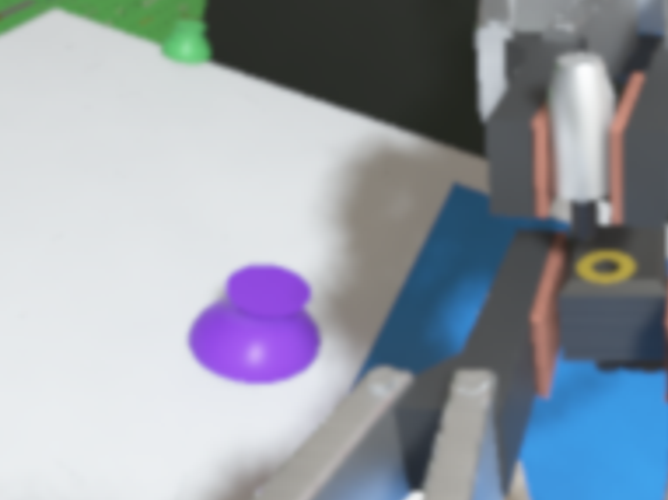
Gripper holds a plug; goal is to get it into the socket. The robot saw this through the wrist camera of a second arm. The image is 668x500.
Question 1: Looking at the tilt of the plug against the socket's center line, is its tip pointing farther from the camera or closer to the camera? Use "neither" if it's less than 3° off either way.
neither

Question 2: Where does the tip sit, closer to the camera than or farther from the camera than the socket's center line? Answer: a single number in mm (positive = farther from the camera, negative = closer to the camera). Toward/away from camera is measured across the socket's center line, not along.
0.9

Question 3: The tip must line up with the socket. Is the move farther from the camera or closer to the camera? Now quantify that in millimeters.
Closer, 0.9 mm

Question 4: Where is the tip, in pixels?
(585, 236)

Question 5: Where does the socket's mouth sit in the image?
(606, 266)

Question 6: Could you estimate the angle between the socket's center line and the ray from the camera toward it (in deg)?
58.4°

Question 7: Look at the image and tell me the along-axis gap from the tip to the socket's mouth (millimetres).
6.3 mm

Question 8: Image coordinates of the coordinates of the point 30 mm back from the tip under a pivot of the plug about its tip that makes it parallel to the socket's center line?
(580, 91)

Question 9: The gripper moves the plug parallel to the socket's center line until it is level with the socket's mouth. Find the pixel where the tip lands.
(586, 265)

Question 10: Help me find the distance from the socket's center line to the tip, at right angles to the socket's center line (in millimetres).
3.9 mm

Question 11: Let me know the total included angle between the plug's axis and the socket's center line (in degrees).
0.0°
